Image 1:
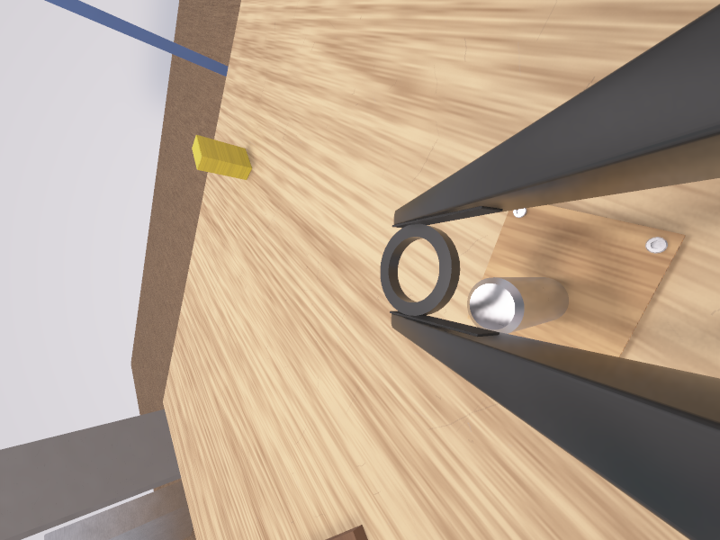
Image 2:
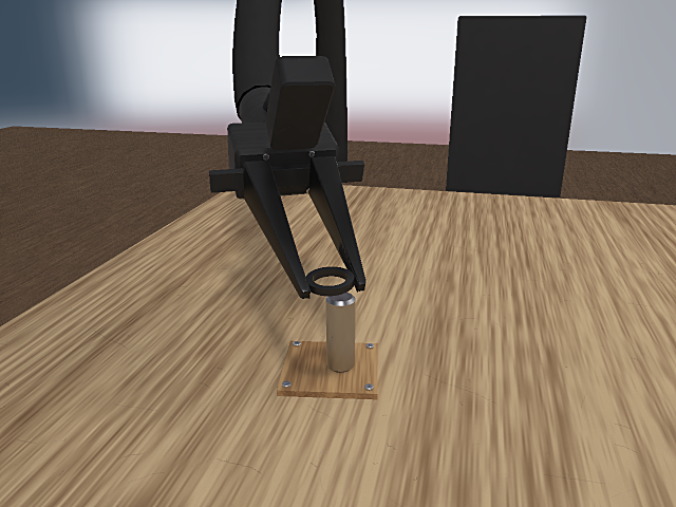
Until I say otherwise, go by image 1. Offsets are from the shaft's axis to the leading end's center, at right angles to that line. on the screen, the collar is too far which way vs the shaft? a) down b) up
b

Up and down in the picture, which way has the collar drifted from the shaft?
Up

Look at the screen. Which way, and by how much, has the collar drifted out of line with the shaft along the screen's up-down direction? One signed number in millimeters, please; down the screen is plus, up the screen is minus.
-13 mm

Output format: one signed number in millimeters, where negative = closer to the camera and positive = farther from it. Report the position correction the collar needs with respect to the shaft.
-14

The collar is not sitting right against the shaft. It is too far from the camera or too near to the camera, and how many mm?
Too far from the camera, by 14 mm.

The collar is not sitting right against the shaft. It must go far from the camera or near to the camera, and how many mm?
Near to the camera, by 14 mm.

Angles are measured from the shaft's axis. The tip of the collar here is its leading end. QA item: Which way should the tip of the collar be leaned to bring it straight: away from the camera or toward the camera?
The tip should be leaned 3° away from the camera.

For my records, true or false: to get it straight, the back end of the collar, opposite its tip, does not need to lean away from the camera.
True

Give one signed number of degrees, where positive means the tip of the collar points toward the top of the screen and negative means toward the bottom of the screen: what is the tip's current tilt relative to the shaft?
-3
